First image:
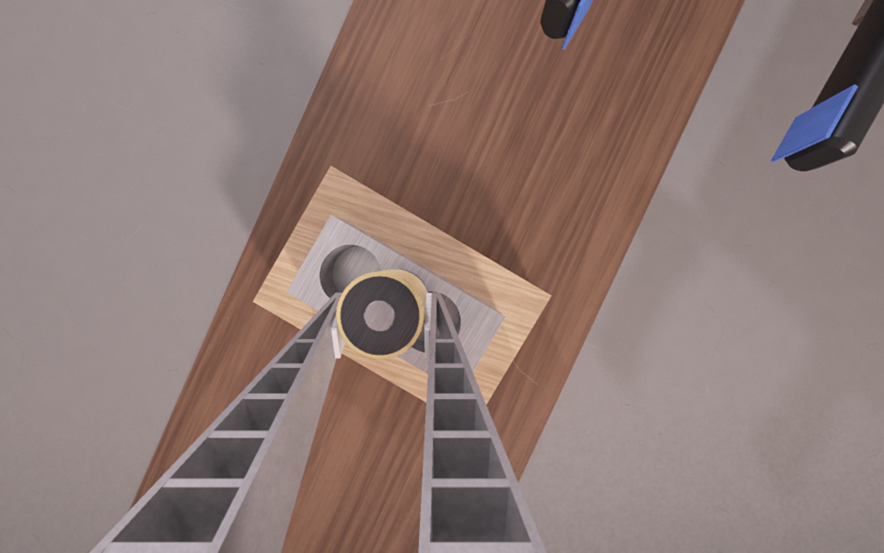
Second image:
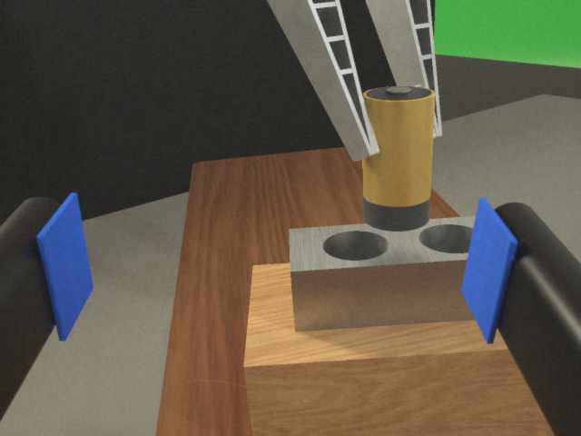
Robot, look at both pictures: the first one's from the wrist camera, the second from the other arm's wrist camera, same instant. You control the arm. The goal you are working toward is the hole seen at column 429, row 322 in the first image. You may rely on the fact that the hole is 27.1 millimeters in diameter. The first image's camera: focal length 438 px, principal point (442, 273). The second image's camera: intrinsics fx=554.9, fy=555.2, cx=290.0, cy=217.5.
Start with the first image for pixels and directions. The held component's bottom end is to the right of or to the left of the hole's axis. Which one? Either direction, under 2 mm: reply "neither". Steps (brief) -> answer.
Tip at (398, 300), hole at (429, 322)
Gap along the axis ≈ 12.1 mm
Pushed straight in, it lands at (401, 298)
Its miss has a component of 28.7 px to the left
Scale that way ≈ 2.29 px/mm
Offset = 28.7 / 2.29 = 12.5 mm
So: Left
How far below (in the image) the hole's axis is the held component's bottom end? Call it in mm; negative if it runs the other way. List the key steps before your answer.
Tip at (398, 300), hole at (429, 322)
Gap along the axis ≈ 12.1 mm
Pushed straight in, it lands at (401, 298)
Its miss has a component of 24.1 px toward the top of the picture
Scale that way ≈ 2.29 px/mm
Offset = 24.1 / 2.29 = 10.5 mm
So: -10.5
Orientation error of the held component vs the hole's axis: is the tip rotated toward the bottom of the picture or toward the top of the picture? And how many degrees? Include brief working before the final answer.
Tip at (398, 300)
50 mm back along its center line: (379, 315)
If it were straight, that would be at (381, 317)
The difference has a component of 1.3 px toward the top of the picture
At about 3.39 px/mm, that's 1.3 / 3.39 = 0.4 mm
Its back end leans asin(0.4 / 50) = 0° that way
So: 0°
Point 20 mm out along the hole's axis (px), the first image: (428, 329)
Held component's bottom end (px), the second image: (395, 218)
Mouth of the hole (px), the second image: (355, 244)
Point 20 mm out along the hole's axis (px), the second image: (354, 200)
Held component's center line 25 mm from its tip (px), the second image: (397, 158)
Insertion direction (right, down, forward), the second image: [0.07, 0.91, 0.40]
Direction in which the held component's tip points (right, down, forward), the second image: [0.06, 0.91, 0.41]
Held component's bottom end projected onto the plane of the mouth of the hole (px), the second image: (395, 245)
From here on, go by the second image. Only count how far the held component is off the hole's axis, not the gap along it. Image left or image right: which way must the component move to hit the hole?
Image left
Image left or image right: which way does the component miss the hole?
Image right
